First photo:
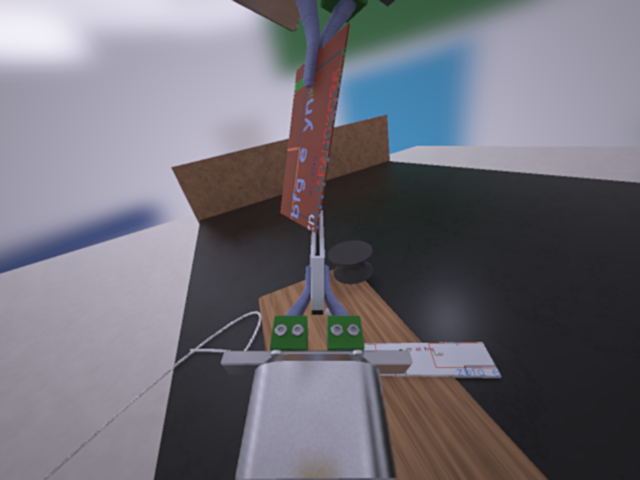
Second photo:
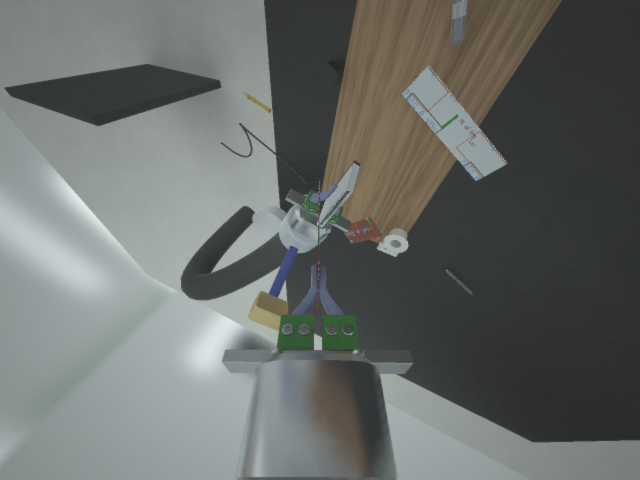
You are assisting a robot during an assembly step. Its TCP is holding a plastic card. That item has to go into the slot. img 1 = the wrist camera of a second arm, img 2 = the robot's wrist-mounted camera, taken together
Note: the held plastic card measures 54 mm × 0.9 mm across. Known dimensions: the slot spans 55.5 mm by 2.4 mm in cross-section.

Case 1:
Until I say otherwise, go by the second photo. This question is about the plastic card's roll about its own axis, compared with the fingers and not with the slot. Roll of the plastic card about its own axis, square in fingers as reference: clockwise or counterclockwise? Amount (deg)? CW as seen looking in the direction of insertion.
0 deg

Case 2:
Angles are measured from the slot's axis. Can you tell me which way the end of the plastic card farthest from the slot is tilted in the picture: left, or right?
Right

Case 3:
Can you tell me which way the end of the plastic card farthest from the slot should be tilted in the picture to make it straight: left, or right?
Left

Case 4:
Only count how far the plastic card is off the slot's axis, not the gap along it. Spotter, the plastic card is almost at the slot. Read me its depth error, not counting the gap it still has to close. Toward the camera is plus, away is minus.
+2.5 mm

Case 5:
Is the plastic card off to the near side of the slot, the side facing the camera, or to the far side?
near

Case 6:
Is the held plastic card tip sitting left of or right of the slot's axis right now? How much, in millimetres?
Left, 12.6 mm

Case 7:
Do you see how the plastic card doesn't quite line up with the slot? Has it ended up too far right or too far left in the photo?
It's ended up too far left.

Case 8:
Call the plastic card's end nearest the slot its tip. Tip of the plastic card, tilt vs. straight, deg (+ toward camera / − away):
-13°

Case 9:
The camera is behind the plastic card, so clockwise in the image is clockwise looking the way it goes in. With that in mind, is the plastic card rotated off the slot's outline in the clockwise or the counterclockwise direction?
It's rotated off in the counterclockwise direction.

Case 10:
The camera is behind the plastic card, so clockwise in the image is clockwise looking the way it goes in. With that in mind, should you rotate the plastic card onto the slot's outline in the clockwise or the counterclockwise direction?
Rotate it in the clockwise direction.

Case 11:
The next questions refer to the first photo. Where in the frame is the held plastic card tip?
(295, 221)

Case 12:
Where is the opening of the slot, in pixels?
(317, 229)

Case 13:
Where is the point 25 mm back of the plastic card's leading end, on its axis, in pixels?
(301, 177)

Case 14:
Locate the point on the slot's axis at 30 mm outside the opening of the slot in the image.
(317, 179)

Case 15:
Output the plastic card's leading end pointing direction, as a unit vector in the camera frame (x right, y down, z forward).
[-0.15, 0.96, 0.24]

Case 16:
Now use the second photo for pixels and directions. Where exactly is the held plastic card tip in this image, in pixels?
(319, 207)

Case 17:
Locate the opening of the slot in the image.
(332, 209)

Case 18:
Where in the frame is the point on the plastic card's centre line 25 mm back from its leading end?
(318, 225)

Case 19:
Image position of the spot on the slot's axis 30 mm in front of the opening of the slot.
(325, 234)

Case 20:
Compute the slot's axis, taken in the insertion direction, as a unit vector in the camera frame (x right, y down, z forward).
[0.26, -0.77, 0.58]

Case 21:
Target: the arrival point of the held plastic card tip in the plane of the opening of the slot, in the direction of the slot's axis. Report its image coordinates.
(320, 203)

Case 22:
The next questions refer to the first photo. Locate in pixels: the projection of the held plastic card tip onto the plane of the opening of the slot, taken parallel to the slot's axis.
(296, 230)
